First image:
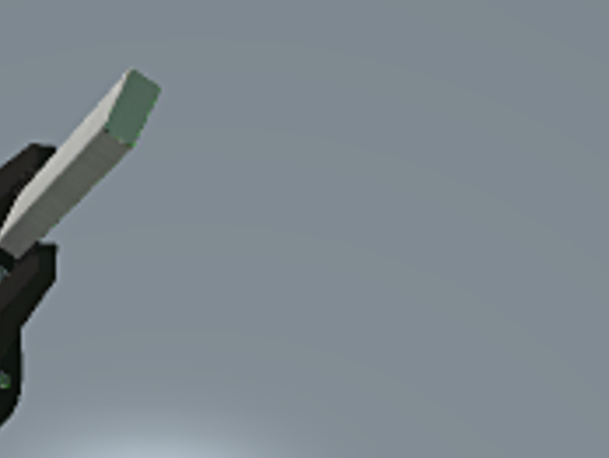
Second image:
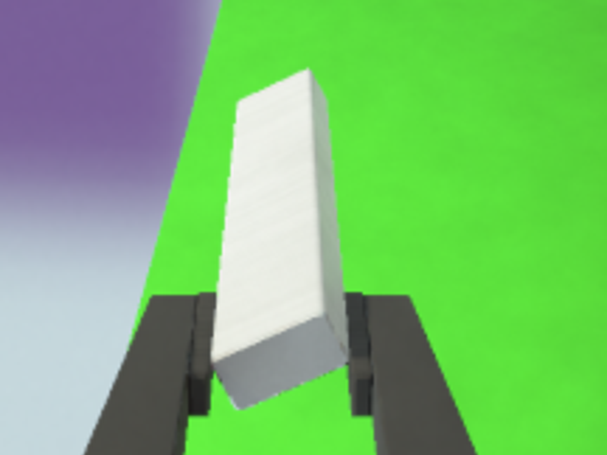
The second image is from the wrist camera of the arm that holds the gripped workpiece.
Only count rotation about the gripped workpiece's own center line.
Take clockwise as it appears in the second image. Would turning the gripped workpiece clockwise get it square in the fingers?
yes
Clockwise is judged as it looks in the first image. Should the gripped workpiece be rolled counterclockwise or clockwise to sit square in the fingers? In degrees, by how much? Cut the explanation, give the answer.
counterclockwise, 26.3 deg
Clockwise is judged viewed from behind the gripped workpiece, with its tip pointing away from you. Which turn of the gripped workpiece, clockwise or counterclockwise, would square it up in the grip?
clockwise
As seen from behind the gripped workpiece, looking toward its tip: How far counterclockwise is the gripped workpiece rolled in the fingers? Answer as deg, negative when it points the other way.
26.3
